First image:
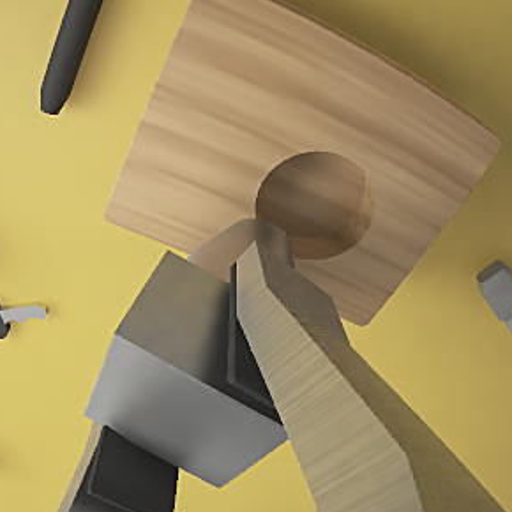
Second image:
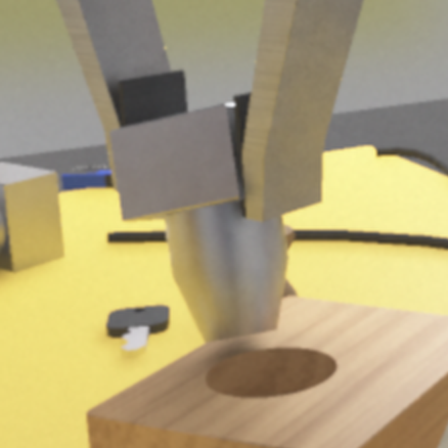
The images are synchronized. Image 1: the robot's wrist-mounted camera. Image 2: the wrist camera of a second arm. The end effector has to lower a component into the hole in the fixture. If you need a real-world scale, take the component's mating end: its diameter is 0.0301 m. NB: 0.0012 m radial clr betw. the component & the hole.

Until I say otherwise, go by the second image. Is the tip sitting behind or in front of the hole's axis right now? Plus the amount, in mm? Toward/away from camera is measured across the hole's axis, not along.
Behind, 17 mm

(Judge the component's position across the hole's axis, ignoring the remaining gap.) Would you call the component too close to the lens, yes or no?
No

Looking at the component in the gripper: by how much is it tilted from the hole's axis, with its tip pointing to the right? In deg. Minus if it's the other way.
+4

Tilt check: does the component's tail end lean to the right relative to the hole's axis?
No

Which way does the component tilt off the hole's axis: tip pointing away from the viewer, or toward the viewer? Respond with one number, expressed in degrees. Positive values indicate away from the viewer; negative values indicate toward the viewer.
-19

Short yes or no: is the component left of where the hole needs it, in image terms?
Yes

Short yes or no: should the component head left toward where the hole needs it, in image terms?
No

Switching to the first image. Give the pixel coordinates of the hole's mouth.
[316, 208]

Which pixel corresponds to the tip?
[259, 247]

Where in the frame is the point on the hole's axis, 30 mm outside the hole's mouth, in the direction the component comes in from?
[333, 273]

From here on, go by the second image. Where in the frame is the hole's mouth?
[271, 371]

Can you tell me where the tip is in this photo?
[241, 335]

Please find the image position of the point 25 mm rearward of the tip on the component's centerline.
[227, 241]

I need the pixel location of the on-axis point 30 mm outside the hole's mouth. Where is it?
[264, 257]

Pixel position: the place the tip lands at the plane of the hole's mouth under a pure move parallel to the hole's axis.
[242, 350]

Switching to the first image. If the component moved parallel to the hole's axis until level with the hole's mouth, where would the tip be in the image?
[258, 239]

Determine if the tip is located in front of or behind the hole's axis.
Behind

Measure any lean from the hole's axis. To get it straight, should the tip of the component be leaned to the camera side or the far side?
Lean it 4° to the far side.

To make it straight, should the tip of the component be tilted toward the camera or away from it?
The tip should be tilted 4° away from the camera.
